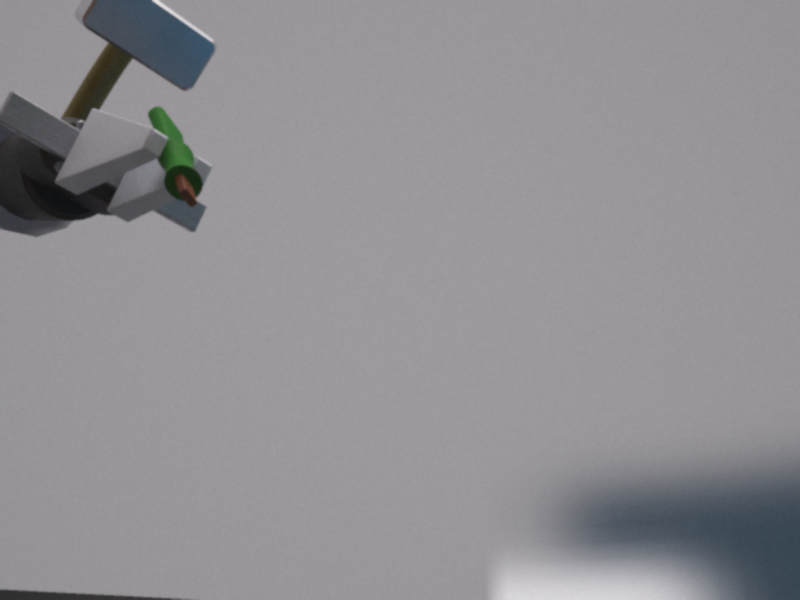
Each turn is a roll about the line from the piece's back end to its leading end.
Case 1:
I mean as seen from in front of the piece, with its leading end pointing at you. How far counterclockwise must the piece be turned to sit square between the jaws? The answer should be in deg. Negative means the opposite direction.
21
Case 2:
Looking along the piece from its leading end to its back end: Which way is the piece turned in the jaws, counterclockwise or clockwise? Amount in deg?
clockwise, 21 deg
